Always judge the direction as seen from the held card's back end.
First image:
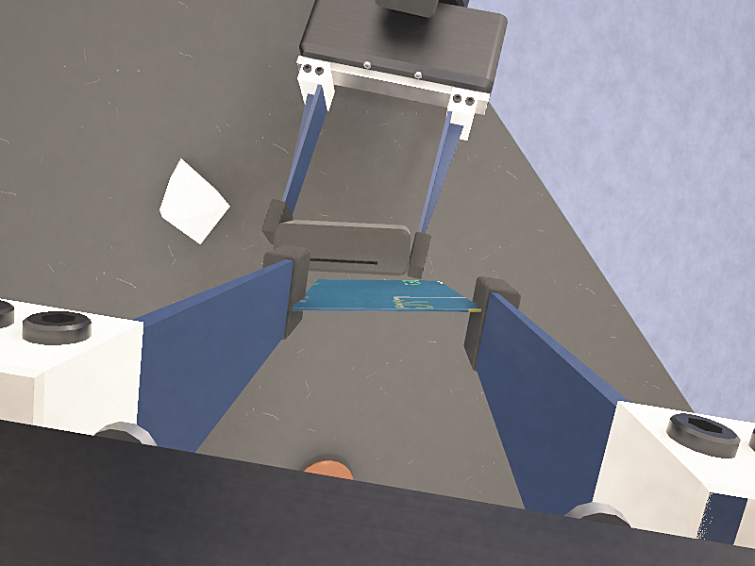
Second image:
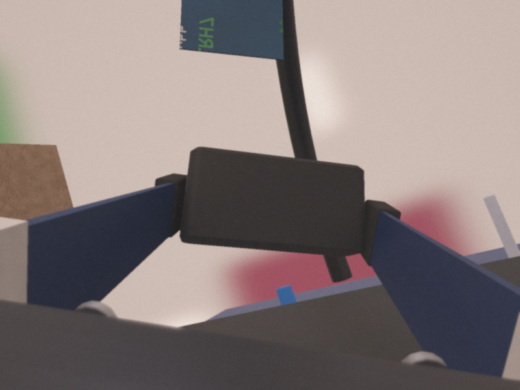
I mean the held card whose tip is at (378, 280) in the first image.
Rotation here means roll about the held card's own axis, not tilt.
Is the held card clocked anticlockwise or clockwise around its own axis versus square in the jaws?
Anticlockwise

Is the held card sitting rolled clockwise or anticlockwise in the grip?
Anticlockwise
